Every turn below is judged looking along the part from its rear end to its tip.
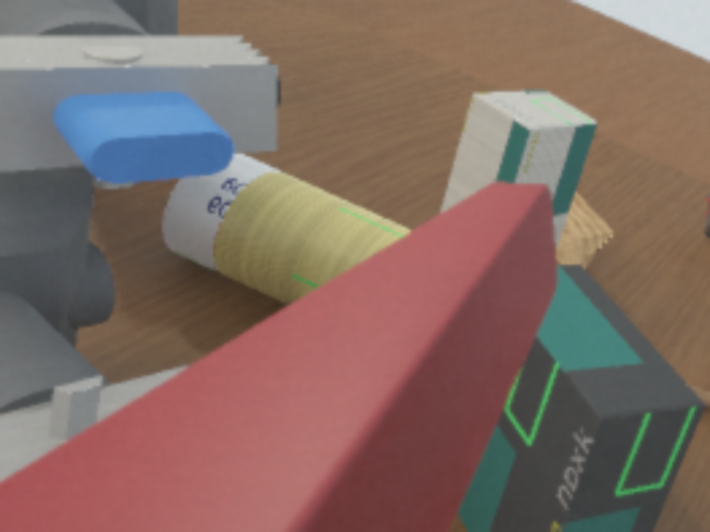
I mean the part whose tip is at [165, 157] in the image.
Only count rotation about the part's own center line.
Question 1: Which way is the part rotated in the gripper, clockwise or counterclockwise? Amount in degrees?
7 deg clockwise
